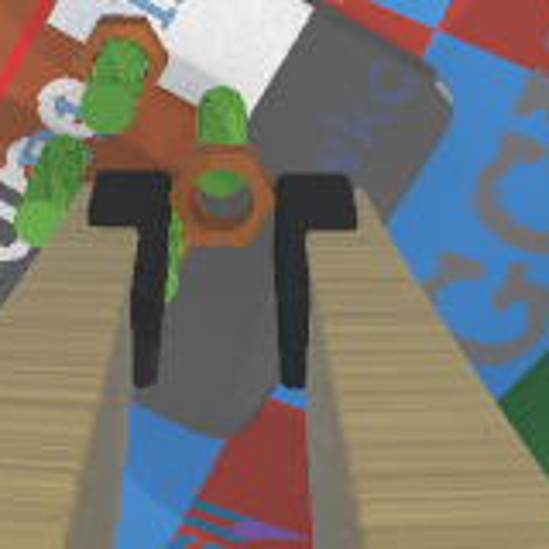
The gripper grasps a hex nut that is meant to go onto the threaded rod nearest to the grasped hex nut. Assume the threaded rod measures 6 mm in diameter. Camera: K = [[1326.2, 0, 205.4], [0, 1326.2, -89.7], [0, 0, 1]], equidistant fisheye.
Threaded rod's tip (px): (220, 172)
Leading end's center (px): (224, 187)
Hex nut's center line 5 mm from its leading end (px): (221, 200)
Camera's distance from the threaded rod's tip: 14.2 cm
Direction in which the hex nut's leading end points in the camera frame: [0.08, -0.06, 1.00]
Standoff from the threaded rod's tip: 2.8 mm
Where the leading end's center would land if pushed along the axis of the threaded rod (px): (224, 178)
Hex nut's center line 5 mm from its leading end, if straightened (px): (224, 205)
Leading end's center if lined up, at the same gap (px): (219, 181)
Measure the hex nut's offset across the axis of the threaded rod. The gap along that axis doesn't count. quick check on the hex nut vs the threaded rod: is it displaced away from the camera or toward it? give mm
away from the camera, 0.7 mm
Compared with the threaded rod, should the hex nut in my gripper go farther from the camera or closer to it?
It should go closer to the camera.
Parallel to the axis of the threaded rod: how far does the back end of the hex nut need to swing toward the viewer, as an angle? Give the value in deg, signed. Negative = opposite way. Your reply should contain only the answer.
-6
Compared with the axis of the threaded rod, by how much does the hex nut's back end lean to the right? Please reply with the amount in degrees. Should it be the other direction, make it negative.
-4
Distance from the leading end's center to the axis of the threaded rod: 0.8 mm
